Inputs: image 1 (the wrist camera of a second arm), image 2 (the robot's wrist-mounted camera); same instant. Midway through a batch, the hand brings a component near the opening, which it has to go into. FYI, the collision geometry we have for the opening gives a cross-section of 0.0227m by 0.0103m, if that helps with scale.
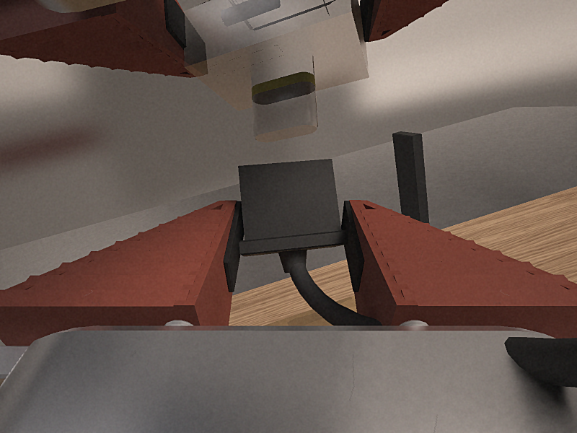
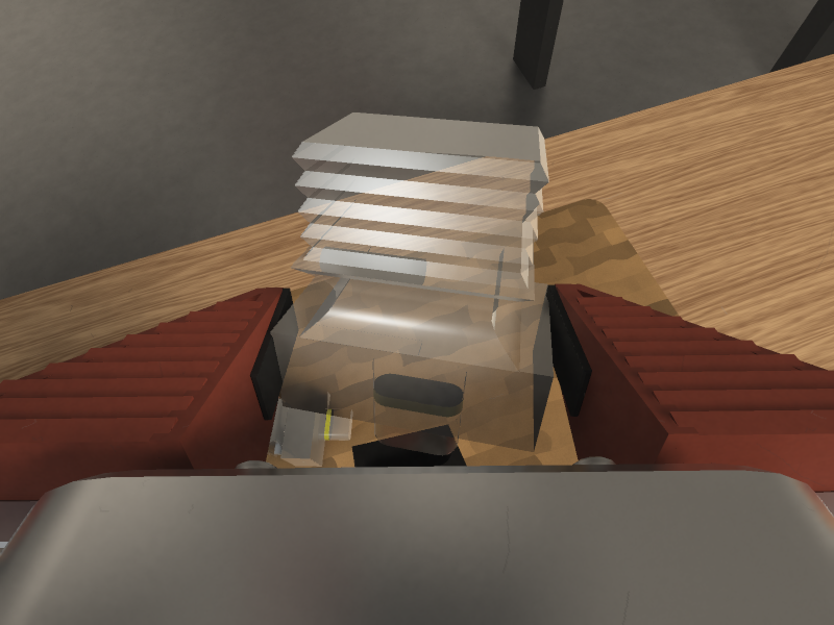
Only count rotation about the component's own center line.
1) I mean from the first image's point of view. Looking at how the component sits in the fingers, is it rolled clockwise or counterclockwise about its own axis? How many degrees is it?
12° counterclockwise
